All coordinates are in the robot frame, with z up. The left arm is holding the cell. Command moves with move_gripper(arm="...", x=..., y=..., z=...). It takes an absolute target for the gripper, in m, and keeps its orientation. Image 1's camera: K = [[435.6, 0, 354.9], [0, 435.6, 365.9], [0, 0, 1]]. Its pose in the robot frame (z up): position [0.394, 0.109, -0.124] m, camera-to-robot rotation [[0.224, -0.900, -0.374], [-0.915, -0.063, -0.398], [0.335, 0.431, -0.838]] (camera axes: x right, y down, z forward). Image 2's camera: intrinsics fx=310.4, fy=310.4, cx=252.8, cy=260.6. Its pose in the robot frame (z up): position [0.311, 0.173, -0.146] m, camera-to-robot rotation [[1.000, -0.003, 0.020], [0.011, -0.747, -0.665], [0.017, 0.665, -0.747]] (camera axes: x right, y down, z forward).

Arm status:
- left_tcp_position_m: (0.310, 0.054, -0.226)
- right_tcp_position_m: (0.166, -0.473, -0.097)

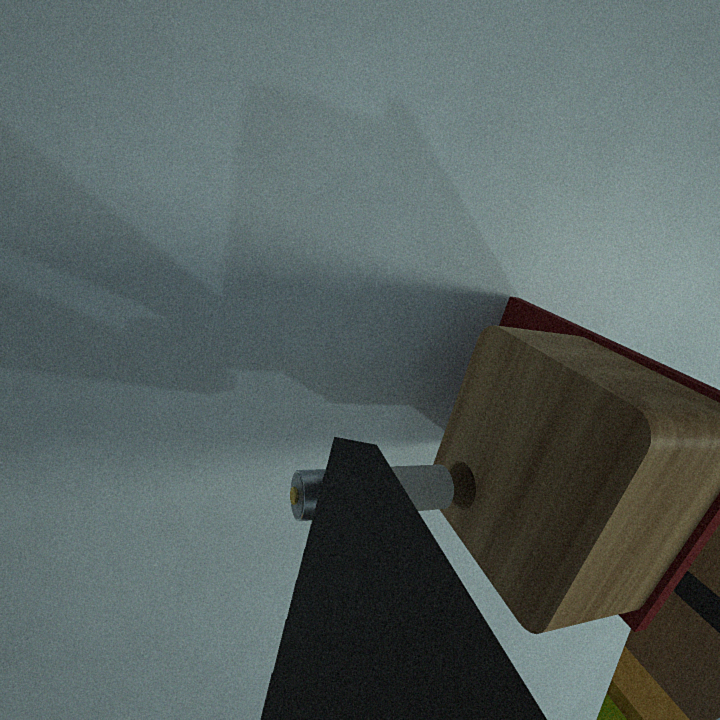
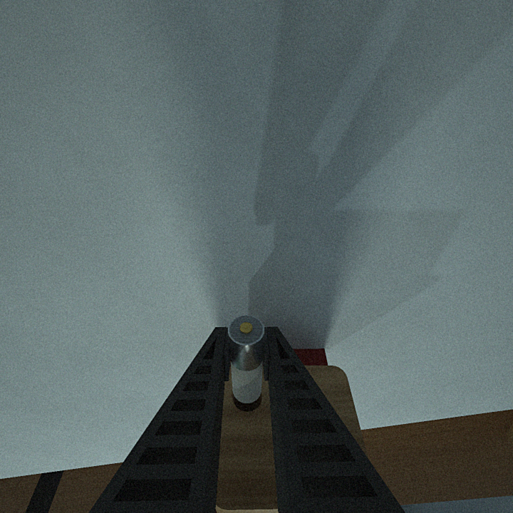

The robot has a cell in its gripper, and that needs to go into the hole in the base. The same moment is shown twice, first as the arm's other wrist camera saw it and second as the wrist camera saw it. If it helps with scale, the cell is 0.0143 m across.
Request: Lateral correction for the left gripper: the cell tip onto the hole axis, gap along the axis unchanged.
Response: move_gripper(arm="left", x=0.310, y=0.054, z=-0.226)
